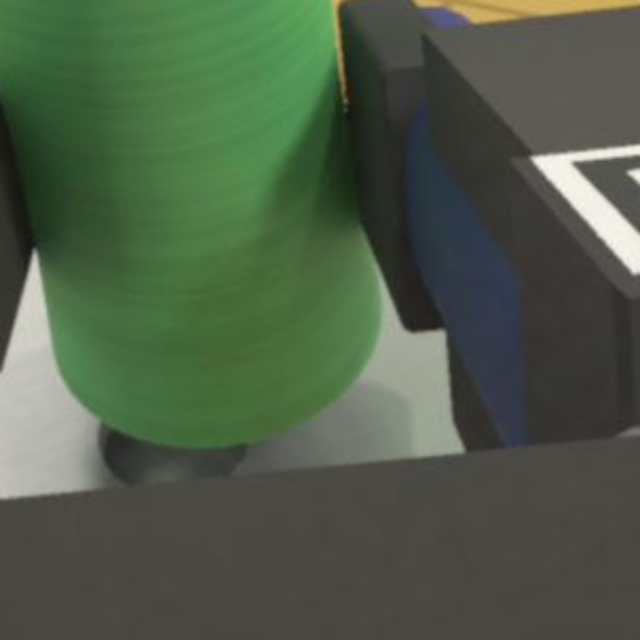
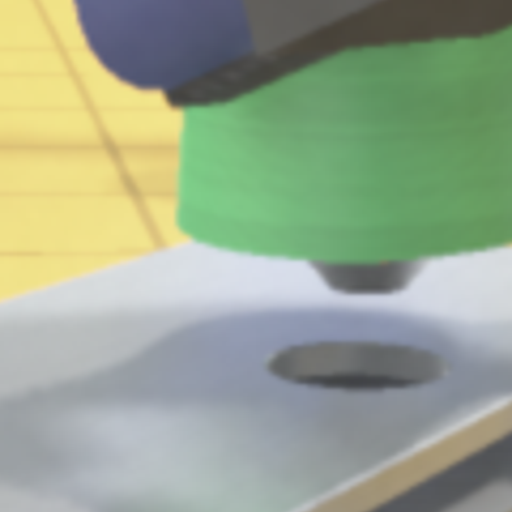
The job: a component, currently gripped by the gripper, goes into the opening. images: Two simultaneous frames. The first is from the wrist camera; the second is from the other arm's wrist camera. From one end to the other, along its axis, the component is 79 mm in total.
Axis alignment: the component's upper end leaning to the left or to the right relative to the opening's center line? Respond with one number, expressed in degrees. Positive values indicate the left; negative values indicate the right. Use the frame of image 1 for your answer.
3
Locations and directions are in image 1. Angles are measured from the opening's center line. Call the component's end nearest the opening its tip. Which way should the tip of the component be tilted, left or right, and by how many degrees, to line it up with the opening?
Left, 3 degrees
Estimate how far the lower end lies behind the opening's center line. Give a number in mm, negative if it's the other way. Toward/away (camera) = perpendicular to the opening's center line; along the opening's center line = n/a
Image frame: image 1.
5
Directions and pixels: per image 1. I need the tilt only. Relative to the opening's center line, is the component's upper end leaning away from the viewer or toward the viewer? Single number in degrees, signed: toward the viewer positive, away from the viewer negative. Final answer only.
-1
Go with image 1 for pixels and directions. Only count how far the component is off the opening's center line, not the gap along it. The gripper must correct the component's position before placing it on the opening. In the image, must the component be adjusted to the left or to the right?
To the left
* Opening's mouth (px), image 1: (174, 431)
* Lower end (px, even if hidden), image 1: (223, 353)
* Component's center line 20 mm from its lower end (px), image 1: (198, 225)
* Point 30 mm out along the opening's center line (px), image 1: (143, 240)
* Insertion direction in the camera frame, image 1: [0.12, 0.81, 0.57]
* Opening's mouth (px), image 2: (357, 364)
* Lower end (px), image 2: (370, 285)
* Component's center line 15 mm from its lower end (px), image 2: (367, 134)
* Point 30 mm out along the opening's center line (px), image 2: (365, 51)
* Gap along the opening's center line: 6 mm
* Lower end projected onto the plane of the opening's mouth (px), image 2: (368, 342)
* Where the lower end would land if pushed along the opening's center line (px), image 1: (227, 386)
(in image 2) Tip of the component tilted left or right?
Right
